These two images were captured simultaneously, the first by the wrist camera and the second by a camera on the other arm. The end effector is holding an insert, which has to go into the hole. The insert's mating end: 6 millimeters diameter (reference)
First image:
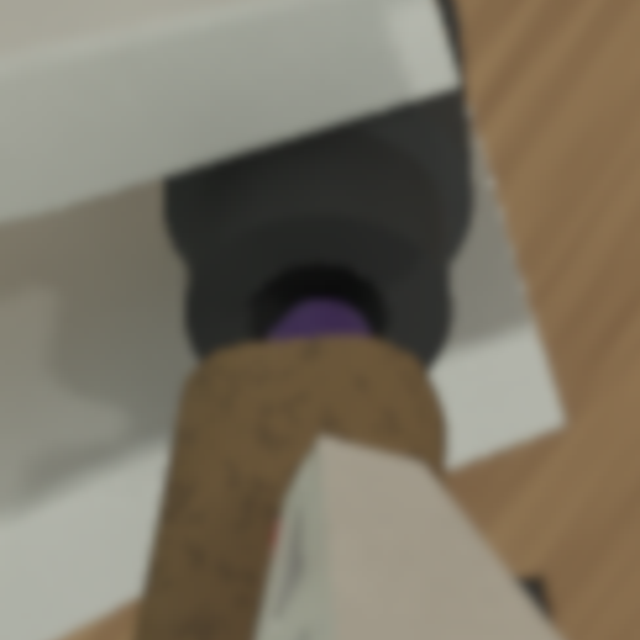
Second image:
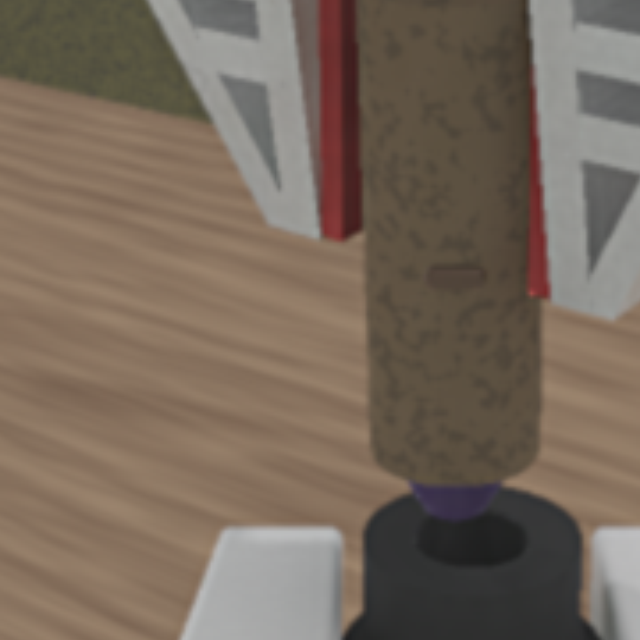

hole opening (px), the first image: (318, 317)
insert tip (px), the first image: (326, 332)
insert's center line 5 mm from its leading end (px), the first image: (315, 410)
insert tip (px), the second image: (455, 500)
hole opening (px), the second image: (472, 537)
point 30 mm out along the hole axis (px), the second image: (476, 72)
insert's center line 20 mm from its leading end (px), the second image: (452, 212)
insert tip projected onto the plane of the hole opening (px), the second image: (455, 531)
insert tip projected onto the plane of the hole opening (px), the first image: (325, 300)
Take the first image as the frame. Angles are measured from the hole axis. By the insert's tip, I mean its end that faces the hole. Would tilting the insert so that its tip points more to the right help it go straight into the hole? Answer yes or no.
no
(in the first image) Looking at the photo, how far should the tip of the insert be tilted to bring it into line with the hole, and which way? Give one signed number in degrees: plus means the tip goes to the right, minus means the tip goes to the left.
-6°
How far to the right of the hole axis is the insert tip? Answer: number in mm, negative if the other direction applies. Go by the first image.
0
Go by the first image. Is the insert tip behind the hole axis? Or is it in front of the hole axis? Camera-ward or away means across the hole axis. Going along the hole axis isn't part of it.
in front
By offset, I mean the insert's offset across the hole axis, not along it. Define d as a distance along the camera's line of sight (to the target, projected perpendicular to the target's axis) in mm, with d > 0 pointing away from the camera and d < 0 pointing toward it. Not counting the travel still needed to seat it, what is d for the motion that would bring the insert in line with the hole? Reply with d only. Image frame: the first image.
1
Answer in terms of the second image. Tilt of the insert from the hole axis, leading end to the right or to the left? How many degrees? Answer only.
1° right
